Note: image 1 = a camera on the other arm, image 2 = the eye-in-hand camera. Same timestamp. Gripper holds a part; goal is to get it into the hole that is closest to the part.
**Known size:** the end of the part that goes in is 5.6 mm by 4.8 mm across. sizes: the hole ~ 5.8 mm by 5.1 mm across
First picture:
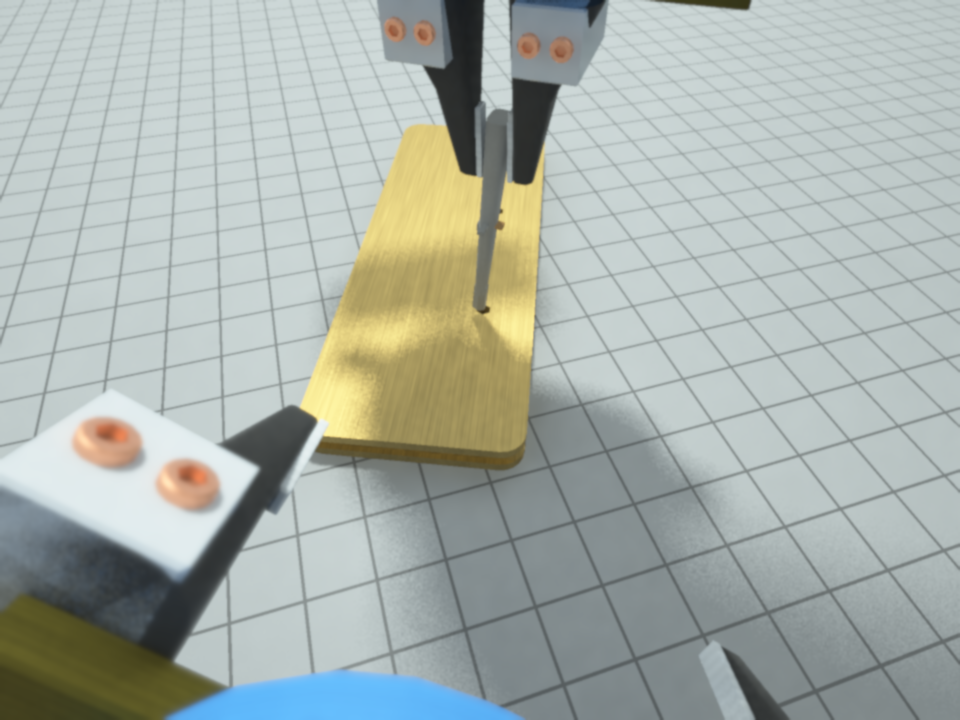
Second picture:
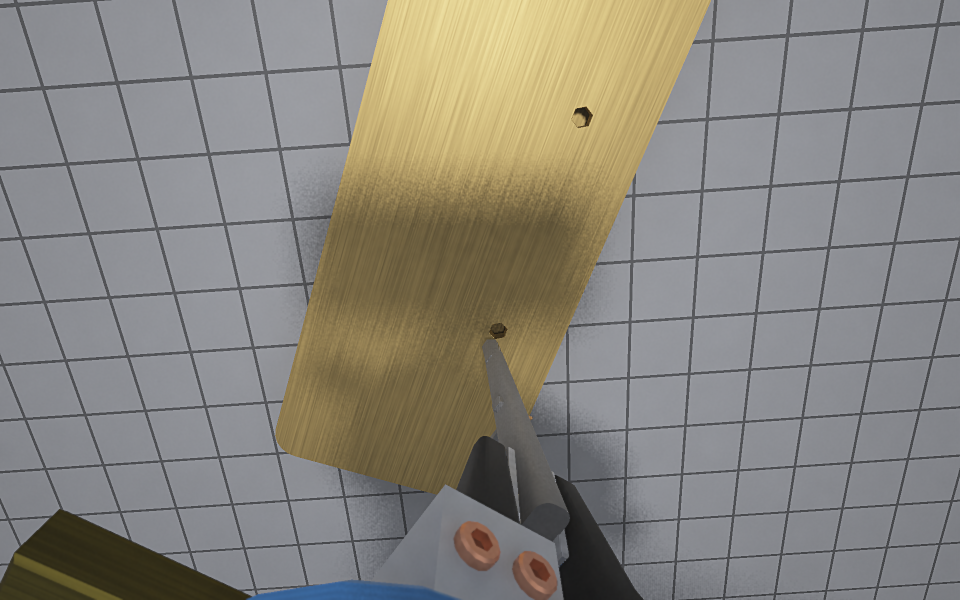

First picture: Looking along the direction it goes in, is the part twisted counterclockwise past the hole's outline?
No.

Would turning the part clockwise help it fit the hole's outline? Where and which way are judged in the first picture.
No.

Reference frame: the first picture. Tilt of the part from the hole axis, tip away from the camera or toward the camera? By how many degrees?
toward, 1°

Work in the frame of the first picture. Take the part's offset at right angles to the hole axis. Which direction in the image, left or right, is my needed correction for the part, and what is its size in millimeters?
Right, 1.8 mm

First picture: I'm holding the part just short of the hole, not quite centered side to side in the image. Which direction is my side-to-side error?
Leftward.

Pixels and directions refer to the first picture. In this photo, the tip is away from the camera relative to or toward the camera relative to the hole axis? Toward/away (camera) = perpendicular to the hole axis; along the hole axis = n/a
toward

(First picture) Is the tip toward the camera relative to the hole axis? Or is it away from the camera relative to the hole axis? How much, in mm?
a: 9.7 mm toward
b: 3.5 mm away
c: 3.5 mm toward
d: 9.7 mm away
c

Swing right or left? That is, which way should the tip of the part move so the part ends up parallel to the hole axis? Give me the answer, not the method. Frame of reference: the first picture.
right

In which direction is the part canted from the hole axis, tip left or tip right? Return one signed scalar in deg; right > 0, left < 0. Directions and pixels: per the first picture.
-5

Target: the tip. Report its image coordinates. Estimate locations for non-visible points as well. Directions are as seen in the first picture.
[479, 306]

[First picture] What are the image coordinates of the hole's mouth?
[483, 309]

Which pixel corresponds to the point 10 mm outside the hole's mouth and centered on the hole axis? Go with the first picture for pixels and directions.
[483, 290]

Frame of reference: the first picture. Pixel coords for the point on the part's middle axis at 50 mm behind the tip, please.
[492, 193]

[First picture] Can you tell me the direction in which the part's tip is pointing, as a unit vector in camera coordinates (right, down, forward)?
[-0.09, 0.67, 0.73]

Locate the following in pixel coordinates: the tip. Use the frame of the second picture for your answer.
[490, 346]

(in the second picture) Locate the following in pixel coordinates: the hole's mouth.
[498, 331]

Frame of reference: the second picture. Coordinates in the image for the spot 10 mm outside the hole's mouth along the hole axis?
[500, 344]

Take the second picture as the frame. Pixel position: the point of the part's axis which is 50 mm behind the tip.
[517, 441]

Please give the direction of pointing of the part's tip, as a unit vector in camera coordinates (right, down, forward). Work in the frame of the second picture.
[-0.10, -0.33, 0.94]

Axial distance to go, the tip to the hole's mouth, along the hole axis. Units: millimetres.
4.9 mm

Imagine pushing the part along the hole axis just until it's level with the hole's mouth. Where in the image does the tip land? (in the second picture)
[490, 339]

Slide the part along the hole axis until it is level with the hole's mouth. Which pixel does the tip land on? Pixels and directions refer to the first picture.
[479, 315]

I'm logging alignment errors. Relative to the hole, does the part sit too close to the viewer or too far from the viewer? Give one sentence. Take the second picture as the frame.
It sits too far from the viewer.

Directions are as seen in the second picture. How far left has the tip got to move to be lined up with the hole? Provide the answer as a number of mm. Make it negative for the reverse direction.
-2.8

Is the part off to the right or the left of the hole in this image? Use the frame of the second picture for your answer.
The left
